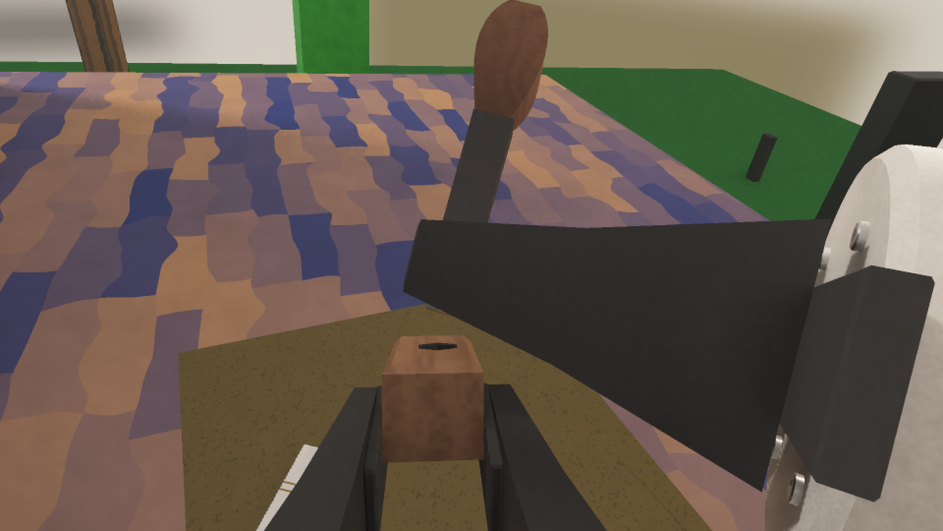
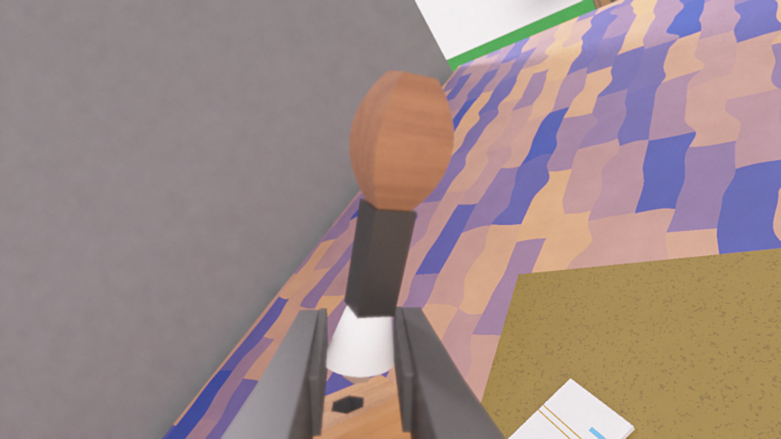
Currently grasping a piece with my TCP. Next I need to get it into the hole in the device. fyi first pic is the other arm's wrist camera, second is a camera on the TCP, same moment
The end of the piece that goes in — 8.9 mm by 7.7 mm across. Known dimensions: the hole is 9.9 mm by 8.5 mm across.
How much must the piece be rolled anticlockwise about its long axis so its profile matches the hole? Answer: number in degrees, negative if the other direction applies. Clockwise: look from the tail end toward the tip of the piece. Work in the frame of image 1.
+7
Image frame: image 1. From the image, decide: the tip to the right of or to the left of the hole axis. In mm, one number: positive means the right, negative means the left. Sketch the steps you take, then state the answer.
Tip at [440, 312], hole at [437, 346]
Gap along the axis ≈ 7.8 mm
Pushed straight in, it lands at [440, 343]
Its miss has a component of 2.8 px to the right
Scale that way ≈ 4.08 px/mm
Offset = 2.8 / 4.08 = 0.7 mm
Final answer: +0.7
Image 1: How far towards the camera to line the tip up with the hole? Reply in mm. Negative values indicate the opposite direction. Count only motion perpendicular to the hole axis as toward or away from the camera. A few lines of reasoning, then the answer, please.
Image 1: tip at [440, 312], hole at [437, 346]
Image 2: tip at [356, 375], hole at [347, 404]
Let g be the gap along the axis, d the offset away from image 1's camera, and s the offset to the right in image 1
s ≈ 0.7 mm
In image 1 it looks 8.3 mm out along the axis: 0.99 g + 0.17 d = 8.3
In image 2 it looks 3.7 mm across the axis (right is positive): 0.93 d + 0.37 s = 3.7
Solving: g = 7.7 mm, d = 3.7 mm
Final answer: +3.7
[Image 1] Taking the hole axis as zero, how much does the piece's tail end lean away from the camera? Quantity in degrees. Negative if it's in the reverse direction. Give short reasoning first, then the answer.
If it were straight, the piece would be seen about 84° from end-on
It's seen about 94° from end-on
Its tail end leans 94 - 84 = 10° further from the camera, so its tip points nearer to the camera
Final answer: +10
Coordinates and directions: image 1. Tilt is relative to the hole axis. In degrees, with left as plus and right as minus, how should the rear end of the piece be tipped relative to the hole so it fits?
+16°
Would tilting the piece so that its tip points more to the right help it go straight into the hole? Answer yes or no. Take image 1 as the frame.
yes
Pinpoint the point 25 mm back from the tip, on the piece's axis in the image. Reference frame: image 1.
[466, 218]
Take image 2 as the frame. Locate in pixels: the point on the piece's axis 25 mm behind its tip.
[371, 297]
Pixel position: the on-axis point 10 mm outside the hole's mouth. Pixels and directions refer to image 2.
[343, 371]
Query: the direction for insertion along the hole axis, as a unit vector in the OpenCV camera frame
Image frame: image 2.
[0.13, 0.99, 0.11]
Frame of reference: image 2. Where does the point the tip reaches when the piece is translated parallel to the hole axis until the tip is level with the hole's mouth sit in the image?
[360, 400]
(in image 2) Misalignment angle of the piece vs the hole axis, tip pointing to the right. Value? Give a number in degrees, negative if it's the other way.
-16
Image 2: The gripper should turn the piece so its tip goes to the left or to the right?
So the tip goes to the right.
